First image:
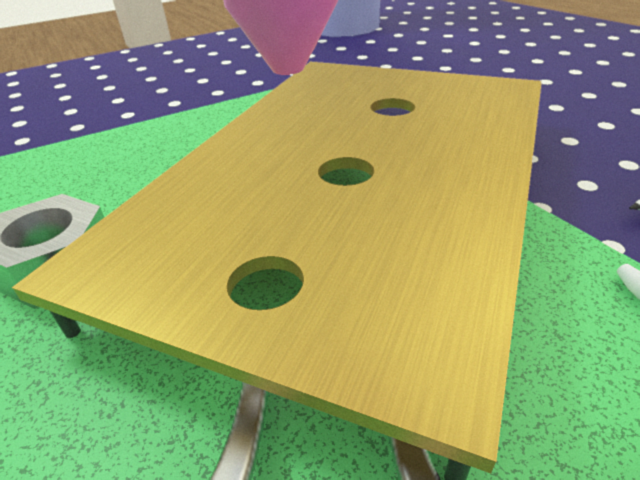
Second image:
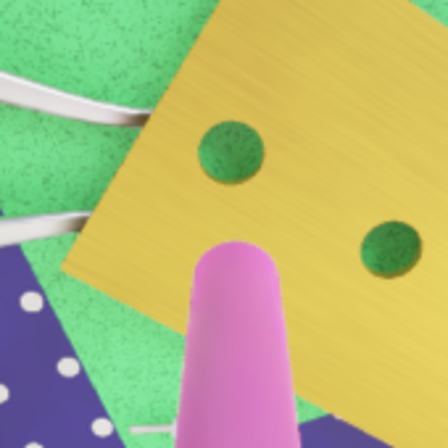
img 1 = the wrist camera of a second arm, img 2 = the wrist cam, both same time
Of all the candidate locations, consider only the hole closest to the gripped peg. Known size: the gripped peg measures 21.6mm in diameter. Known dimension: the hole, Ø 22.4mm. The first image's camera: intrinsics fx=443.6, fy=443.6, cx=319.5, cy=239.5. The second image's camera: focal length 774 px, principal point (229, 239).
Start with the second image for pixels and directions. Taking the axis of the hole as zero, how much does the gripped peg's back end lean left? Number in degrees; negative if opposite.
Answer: 2
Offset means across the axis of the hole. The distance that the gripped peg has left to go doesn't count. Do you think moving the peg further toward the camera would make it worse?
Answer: No
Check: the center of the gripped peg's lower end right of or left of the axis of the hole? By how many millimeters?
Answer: left, 2.3 mm
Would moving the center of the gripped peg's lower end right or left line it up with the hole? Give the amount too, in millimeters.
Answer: right, 2.3 mm
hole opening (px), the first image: (265, 281)
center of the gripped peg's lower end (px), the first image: (288, 69)
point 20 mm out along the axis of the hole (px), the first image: (255, 226)
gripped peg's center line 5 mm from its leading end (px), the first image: (285, 43)
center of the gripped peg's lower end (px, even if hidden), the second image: (235, 260)
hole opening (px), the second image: (231, 153)
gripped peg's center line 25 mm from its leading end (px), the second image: (235, 302)
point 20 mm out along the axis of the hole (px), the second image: (233, 171)
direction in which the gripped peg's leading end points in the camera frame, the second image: [0.00, -0.38, 0.92]
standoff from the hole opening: 59.4 mm
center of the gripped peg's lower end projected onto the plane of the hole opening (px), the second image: (228, 188)
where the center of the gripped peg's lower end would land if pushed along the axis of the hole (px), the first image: (307, 277)
